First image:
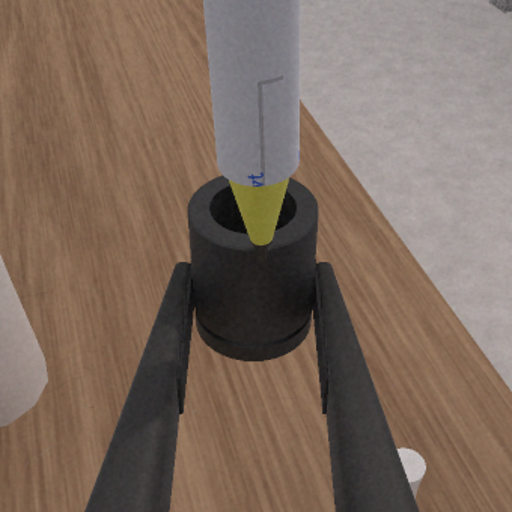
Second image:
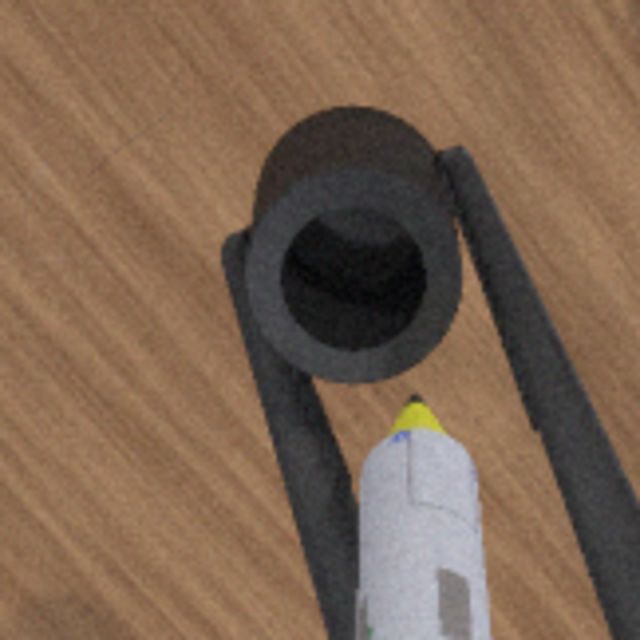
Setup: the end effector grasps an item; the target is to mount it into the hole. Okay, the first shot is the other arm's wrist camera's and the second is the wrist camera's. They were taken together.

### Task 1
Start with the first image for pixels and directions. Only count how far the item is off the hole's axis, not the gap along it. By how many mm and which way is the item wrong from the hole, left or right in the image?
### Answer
2 mm right
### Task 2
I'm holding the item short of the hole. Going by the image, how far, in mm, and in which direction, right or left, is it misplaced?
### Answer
2 mm, right
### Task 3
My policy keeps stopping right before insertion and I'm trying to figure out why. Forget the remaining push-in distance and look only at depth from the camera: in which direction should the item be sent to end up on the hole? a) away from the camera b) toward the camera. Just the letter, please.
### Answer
a
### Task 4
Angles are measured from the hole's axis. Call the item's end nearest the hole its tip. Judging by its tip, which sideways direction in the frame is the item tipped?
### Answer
Right
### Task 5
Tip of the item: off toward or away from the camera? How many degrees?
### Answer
Away, 4°
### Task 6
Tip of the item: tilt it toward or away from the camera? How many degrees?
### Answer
Toward, 4°
